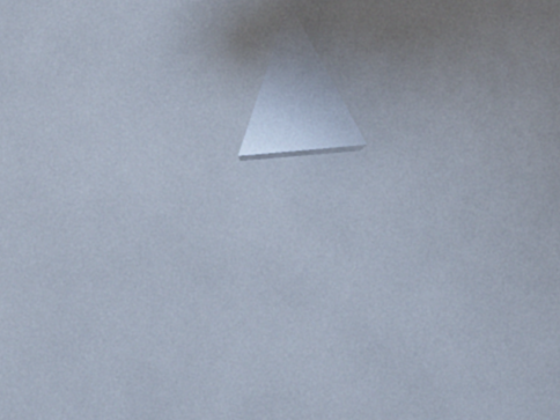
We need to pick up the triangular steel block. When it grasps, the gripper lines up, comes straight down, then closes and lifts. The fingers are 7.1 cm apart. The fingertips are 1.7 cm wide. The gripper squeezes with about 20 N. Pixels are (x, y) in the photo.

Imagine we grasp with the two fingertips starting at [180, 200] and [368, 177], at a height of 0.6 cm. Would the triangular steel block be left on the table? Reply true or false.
true
